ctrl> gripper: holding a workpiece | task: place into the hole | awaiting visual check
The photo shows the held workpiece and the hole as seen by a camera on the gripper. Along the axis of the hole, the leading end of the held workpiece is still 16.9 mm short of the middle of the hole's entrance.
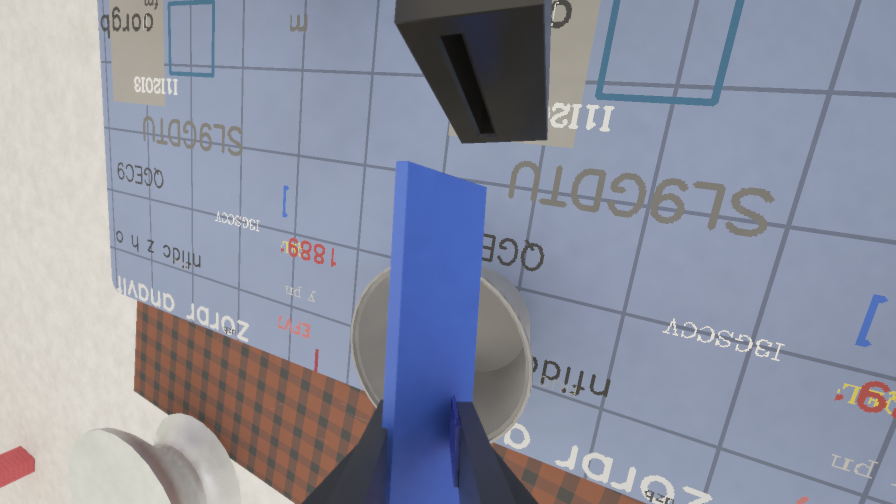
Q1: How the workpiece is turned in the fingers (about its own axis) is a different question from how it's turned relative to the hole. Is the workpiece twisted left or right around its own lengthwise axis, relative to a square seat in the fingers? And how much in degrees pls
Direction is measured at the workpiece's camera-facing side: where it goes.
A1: 27 deg left
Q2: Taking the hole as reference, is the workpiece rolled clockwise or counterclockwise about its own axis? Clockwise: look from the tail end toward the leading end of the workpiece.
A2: counterclockwise
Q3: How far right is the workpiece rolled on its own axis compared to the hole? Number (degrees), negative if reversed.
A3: -10
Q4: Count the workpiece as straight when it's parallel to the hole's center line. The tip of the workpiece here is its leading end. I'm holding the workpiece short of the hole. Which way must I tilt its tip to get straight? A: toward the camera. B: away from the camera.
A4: B
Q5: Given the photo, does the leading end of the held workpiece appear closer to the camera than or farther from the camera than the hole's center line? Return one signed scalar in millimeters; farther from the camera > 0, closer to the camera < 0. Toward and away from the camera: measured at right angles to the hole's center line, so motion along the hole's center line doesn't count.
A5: +0.8
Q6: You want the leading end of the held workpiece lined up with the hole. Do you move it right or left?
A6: right
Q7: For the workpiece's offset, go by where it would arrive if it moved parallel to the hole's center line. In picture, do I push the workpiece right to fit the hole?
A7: Yes
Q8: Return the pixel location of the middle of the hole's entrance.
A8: (472, 97)
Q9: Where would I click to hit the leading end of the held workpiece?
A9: (450, 176)
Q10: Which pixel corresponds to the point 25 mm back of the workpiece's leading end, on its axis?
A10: (443, 296)
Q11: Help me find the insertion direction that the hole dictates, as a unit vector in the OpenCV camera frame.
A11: [0.06, -0.99, 0.11]
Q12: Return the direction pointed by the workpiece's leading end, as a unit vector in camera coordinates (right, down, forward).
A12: [0.06, -1.00, -0.07]
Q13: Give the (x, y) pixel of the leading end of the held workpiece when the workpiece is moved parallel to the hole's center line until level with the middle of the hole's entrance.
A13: (455, 98)
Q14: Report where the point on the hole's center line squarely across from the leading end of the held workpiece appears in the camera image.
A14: (468, 176)
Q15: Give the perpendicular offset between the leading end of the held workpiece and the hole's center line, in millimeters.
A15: 3.8
